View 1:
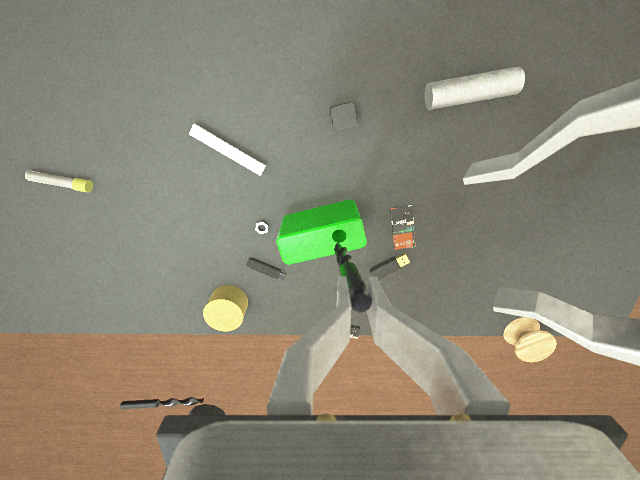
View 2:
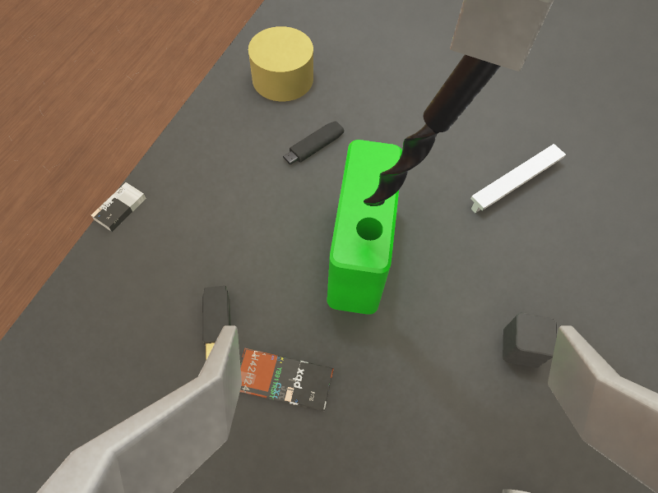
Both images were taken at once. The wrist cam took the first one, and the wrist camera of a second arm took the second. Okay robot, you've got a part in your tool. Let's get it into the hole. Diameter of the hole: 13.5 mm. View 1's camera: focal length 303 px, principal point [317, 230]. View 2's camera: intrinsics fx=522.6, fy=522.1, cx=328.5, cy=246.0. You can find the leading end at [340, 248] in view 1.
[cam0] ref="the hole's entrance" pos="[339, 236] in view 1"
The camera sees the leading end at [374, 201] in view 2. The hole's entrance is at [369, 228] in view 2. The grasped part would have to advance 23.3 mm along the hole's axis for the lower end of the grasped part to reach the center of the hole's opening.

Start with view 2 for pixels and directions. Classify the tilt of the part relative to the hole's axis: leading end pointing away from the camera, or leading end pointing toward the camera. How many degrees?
away, 3.5°
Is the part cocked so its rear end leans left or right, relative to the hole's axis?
right
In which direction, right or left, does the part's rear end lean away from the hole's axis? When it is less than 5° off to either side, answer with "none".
right
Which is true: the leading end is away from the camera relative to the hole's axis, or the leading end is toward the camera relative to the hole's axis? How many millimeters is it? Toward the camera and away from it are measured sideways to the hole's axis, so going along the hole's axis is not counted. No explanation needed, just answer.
away, 0.9 mm
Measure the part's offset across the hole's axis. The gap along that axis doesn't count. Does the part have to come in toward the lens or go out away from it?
in
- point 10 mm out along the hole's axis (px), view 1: [339, 240]
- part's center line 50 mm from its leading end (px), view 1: [345, 263]
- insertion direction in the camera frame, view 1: [0.00, -0.39, 0.92]
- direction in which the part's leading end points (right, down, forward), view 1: [-0.01, -0.15, 0.99]
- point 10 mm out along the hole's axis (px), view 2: [371, 218]
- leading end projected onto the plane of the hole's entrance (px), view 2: [369, 227]
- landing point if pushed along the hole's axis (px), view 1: [338, 236]
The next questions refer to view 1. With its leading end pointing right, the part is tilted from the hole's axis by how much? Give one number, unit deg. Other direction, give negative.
-2.8
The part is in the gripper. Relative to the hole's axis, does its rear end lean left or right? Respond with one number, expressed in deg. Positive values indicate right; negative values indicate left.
2.8
